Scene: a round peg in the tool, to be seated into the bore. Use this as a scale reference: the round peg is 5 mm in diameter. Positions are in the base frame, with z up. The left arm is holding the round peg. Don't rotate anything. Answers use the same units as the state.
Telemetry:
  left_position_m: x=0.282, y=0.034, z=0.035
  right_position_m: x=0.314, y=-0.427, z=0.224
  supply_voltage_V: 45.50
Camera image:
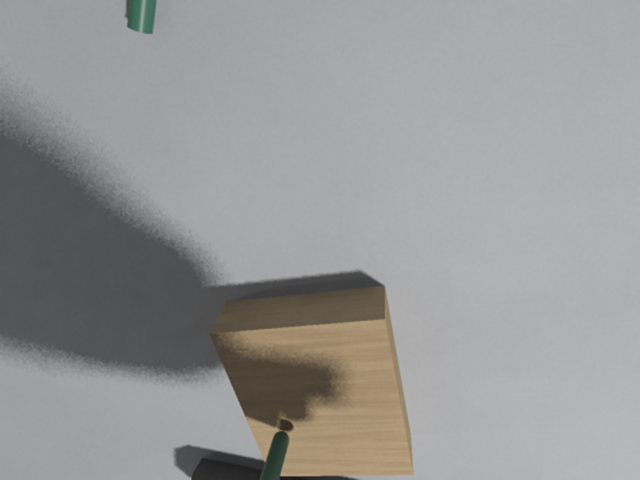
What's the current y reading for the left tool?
0.034 m
